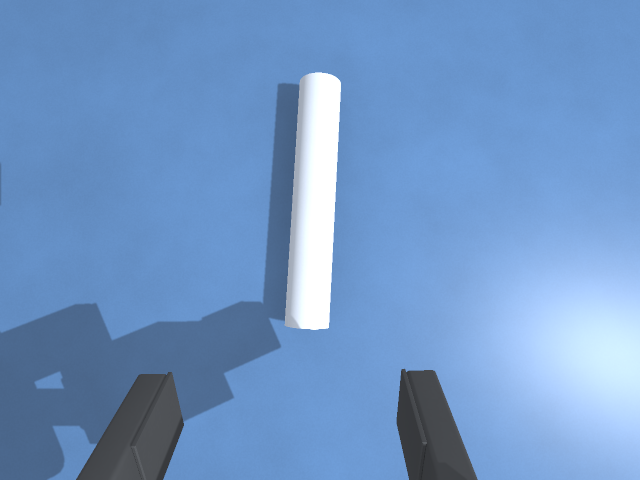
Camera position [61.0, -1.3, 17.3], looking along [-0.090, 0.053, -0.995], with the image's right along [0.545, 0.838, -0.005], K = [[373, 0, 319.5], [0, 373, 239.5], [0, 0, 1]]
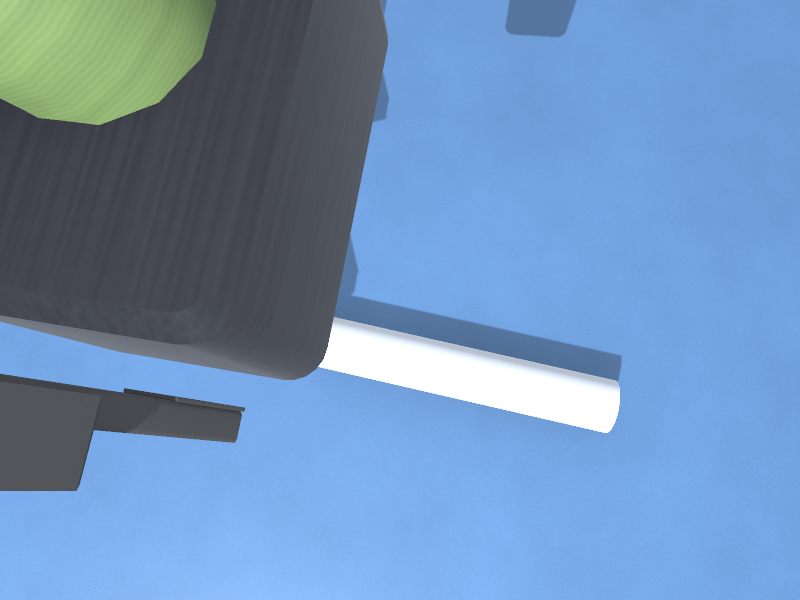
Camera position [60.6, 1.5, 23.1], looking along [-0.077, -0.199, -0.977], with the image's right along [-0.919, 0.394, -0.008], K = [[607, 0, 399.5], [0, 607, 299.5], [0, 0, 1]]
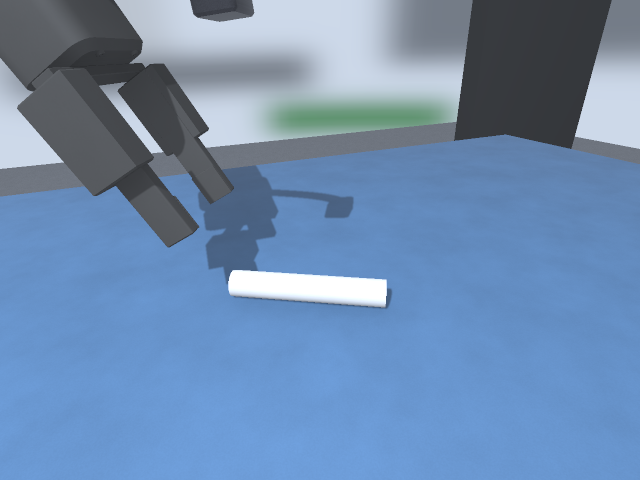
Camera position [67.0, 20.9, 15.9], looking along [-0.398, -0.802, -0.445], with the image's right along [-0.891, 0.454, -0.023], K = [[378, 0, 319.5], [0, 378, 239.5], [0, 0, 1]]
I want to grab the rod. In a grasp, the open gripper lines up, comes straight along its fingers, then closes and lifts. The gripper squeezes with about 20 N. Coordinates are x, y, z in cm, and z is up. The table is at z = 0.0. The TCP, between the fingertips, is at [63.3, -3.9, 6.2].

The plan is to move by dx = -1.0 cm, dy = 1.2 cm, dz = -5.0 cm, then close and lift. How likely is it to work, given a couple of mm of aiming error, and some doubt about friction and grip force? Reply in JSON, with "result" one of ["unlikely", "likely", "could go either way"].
{"result": "could go either way"}

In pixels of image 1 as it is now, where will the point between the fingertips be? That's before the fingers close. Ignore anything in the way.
[310, 323]

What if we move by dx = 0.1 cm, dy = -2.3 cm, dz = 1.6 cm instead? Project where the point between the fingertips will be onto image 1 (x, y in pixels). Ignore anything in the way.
[203, 478]

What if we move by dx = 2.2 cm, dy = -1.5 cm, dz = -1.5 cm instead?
[289, 469]
